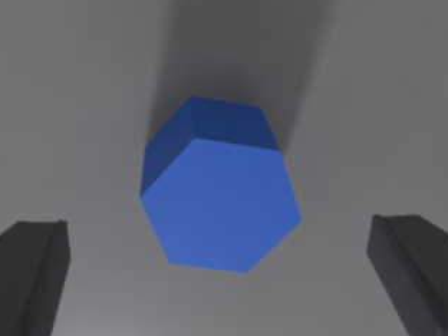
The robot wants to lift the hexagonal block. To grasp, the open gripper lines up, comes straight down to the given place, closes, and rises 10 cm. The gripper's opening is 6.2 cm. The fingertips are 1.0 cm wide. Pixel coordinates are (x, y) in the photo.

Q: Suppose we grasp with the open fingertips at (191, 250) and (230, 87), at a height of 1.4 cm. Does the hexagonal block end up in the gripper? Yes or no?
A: Yes
